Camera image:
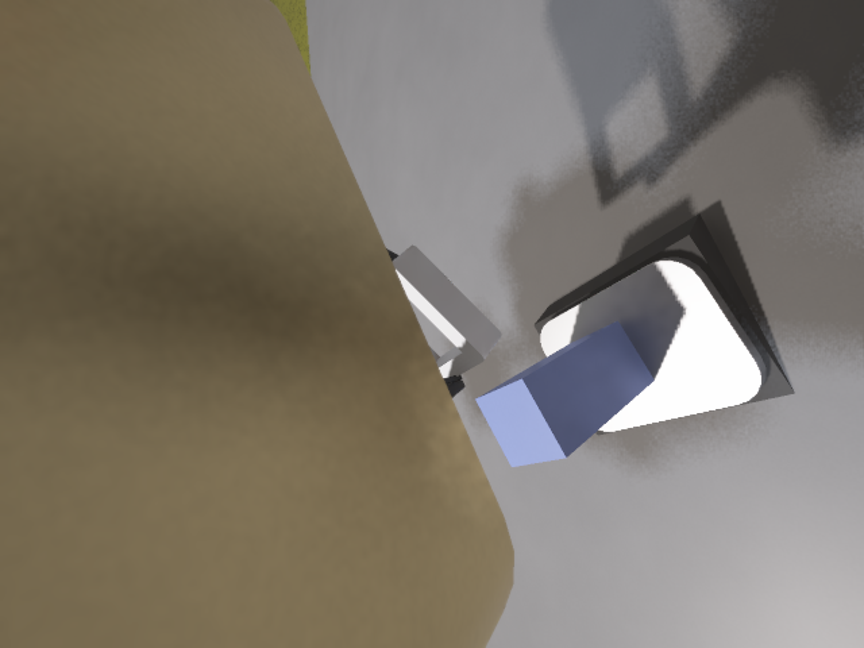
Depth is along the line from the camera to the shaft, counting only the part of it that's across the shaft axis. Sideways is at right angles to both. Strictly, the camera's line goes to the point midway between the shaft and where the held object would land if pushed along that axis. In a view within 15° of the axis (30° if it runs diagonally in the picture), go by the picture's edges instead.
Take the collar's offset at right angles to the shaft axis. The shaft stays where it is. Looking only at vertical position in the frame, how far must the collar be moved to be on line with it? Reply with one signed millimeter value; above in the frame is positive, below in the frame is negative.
-39.5 mm

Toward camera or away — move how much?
1.6 mm toward the camera.

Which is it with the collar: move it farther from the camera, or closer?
Move it closer to the camera, 1.6 mm.

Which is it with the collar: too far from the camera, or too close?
Too far from the camera, 1.6 mm.

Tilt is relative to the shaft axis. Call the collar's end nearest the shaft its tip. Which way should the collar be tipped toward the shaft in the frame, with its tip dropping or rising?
dropping
